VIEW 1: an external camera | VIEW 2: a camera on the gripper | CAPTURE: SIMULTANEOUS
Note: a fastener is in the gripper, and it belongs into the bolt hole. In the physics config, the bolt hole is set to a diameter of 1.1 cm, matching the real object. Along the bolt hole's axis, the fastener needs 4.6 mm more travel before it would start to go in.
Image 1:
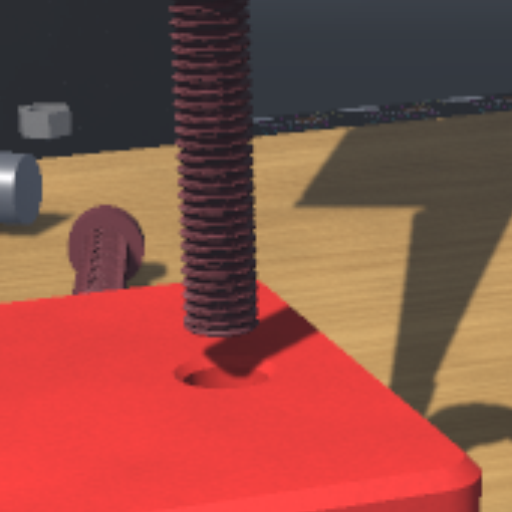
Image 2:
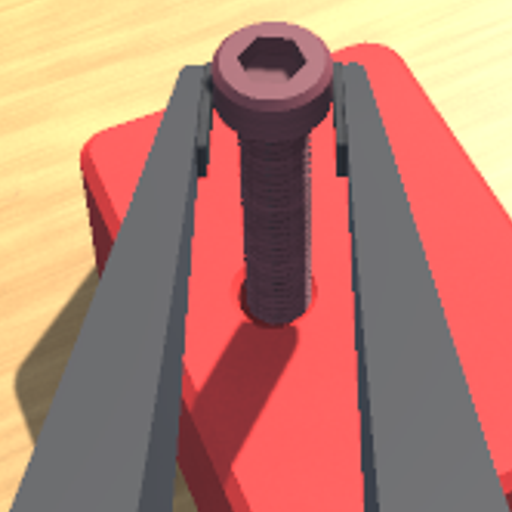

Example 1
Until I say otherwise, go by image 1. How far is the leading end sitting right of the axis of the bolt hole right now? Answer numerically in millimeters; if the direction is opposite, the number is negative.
0
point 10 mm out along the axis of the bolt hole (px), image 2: [272, 252]
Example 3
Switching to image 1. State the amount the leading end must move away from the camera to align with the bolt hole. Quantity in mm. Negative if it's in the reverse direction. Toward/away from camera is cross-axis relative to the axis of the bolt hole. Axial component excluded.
-4
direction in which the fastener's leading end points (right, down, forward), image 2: [0.00, 0.73, 0.68]
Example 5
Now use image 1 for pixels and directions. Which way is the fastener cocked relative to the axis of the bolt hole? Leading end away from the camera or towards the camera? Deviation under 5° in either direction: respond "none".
none
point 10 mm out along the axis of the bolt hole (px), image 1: [223, 295]
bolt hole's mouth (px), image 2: [273, 291]
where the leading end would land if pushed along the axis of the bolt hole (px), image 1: [222, 360]
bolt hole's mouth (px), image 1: [225, 371]
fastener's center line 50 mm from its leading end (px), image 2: [272, 67]
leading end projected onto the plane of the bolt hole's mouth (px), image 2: [279, 315]
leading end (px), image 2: [279, 297]
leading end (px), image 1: [221, 326]
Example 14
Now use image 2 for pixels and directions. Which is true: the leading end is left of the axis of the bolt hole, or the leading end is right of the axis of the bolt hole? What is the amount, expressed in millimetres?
right, 1 mm
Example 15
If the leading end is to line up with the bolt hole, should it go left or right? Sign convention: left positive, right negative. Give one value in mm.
1
